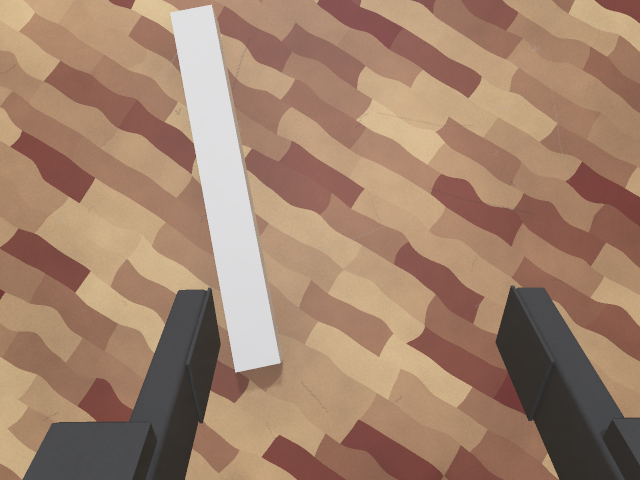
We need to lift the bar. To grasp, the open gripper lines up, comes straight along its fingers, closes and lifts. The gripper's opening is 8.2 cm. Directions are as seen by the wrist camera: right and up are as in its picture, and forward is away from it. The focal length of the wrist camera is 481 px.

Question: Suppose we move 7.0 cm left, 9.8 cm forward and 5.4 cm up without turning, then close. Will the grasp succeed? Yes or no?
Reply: Yes

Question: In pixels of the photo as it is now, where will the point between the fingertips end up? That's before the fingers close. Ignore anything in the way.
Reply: (199, 173)

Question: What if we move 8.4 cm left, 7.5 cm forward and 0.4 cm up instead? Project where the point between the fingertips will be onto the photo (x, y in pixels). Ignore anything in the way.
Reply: (156, 279)

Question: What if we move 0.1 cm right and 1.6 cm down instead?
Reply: (362, 371)
